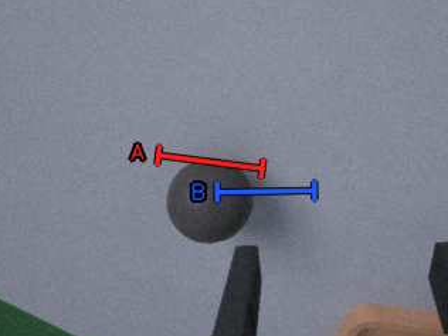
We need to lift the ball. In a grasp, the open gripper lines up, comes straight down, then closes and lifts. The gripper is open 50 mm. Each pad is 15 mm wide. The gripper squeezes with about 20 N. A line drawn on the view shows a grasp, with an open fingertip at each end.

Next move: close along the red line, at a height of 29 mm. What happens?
The fingers miss it, and close on air.
